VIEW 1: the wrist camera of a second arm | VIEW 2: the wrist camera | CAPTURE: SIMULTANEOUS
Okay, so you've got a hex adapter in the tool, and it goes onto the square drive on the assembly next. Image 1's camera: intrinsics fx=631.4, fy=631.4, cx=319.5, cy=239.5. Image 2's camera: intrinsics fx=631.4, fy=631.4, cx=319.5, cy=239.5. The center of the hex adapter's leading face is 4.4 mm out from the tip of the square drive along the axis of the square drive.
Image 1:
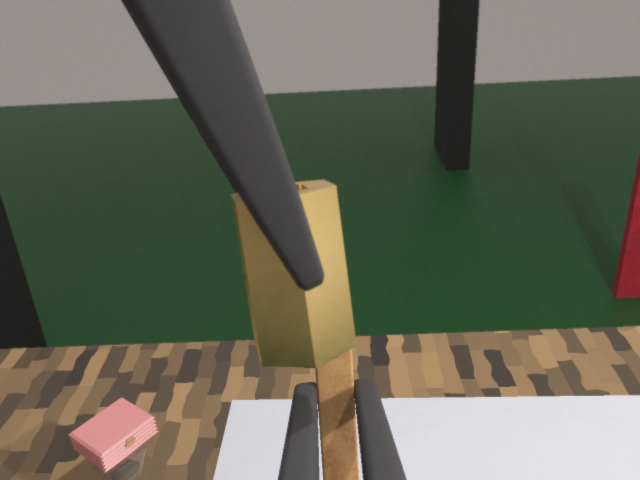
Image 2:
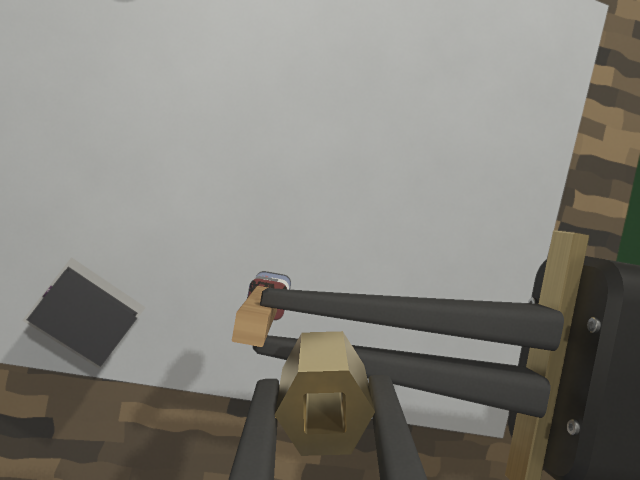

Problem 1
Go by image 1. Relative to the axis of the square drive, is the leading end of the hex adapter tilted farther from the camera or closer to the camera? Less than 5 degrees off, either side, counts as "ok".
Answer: ok
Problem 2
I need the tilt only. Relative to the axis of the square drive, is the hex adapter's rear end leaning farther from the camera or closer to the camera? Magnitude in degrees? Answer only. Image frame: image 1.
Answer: Closer, 1 degree
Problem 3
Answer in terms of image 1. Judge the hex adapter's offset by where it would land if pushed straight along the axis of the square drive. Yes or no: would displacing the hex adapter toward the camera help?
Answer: No
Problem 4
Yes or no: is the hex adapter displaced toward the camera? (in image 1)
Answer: Yes
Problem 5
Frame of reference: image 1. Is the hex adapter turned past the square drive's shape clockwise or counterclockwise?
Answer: counterclockwise
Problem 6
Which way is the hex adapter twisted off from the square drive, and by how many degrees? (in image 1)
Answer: Counterclockwise, 12°
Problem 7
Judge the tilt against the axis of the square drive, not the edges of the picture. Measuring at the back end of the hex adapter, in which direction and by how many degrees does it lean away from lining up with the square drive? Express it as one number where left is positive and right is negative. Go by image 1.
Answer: +4°
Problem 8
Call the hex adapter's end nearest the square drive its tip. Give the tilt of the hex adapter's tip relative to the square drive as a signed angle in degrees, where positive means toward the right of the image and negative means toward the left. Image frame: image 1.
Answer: +4°
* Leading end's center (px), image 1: (305, 347)
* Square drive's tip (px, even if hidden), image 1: (331, 328)
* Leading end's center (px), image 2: (323, 366)
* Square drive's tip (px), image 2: (249, 328)
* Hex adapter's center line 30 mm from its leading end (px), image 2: (324, 405)
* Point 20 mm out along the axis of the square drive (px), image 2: (241, 343)
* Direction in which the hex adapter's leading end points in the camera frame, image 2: [0.00, -0.12, 0.99]
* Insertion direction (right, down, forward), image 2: [0.00, -0.05, 1.00]
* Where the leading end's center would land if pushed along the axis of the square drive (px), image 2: (323, 362)
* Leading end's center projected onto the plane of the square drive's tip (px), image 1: (306, 366)
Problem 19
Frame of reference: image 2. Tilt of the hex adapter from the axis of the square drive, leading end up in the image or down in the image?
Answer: Up
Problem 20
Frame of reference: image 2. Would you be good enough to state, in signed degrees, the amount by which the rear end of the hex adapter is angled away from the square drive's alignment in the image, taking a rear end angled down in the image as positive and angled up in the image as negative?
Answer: +4°
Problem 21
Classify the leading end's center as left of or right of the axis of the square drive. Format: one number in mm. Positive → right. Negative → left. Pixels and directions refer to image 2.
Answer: 21.5
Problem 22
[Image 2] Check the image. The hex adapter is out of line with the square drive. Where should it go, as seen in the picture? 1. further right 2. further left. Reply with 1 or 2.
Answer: 2
